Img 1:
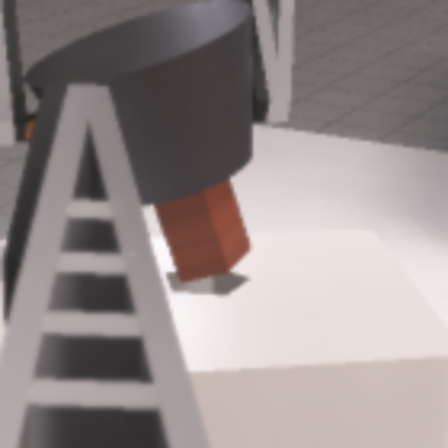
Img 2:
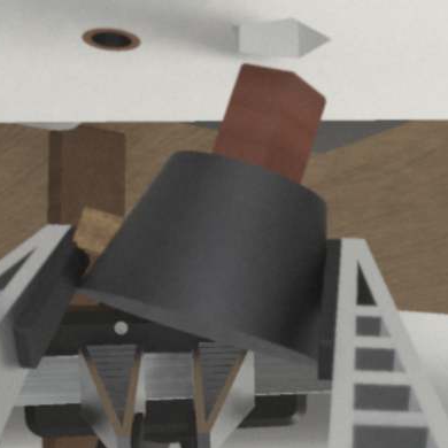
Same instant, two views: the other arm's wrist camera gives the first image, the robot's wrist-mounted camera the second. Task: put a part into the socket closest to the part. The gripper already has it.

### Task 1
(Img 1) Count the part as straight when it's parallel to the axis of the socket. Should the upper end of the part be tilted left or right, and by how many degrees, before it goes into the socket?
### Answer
Right, 17 degrees
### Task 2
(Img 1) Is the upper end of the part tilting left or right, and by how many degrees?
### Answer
Left, 17 degrees
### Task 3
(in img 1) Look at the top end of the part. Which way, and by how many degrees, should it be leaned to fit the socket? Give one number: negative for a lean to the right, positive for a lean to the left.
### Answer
-17°
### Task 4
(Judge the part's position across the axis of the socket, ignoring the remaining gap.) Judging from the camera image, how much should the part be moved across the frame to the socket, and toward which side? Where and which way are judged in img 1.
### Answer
0.9 mm toward the left
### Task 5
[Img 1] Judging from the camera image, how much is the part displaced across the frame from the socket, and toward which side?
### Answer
0.9 mm toward the right
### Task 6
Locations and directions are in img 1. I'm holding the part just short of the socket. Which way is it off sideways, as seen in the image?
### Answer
Right.
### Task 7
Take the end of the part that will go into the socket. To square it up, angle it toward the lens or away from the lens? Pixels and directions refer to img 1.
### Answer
Toward the lens
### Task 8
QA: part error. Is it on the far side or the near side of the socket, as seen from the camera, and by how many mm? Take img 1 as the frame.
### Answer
Near side, 5.4 mm
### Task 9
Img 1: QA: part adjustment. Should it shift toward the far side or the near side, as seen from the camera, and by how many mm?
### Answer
Far side, 5.4 mm
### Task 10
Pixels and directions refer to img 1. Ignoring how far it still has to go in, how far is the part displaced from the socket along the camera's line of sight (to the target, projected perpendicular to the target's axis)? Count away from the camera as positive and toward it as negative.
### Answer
-5.4 mm
